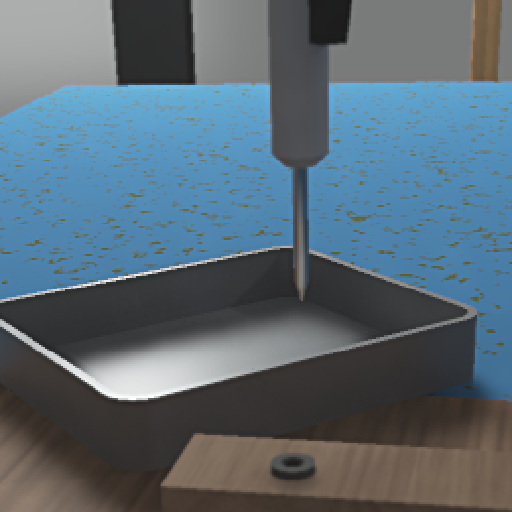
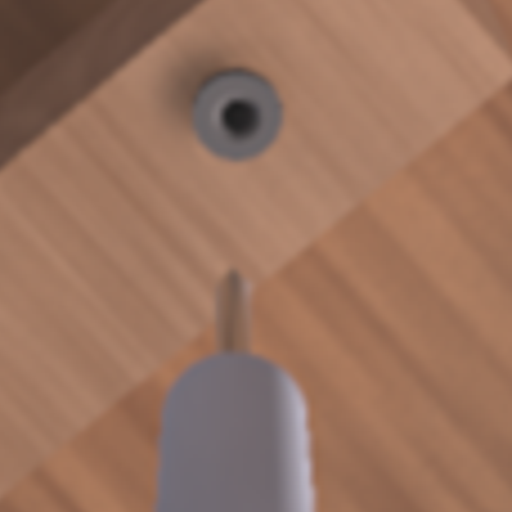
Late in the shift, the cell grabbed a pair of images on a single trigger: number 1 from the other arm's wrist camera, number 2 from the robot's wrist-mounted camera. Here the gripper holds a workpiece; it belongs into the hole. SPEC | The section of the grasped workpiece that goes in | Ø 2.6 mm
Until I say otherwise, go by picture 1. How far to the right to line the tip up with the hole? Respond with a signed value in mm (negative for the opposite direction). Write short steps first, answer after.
Tip at (301, 301), hole at (292, 461)
Gap along the axis ≈ 29.8 mm
Pushed straight in, it lands at (303, 459)
Its miss has a component of 11.1 px to the right
Scale that way ≈ 5.49 px/mm
Offset = 11.1 / 5.49 = 2.0 mm
Answer: -2.0
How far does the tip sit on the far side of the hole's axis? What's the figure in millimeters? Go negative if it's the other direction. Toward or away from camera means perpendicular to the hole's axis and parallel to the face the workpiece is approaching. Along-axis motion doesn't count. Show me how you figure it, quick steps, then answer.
Picture 1: tip at (301, 301), hole at (292, 461)
Picture 2: tip at (232, 269), hole at (237, 117)
Let g be the gap along the axis, d the offset away from picture 1's camera, and s the offset to the right in picture 1
s ≈ 2.0 mm
In picture 1 it looks 27.6 mm out along the axis: 0.91 g + 0.41 d = 27.6
In picture 2 it looks -0.6 mm across the axis (right is positive): 0.77 d - 0.64 s = -0.6
Solving: g = 29.9 mm, d = 0.9 mm
Answer: 0.9
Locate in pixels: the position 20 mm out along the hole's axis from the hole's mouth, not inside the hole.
(291, 357)
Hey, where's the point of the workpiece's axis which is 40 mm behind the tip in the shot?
(298, 54)
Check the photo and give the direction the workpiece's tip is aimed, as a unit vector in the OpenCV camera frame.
[0.03, 0.89, 0.45]
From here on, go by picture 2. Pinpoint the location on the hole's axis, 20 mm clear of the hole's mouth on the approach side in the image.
(238, 197)
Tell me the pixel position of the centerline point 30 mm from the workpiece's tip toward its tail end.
(233, 456)
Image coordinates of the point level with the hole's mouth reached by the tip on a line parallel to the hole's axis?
(231, 140)
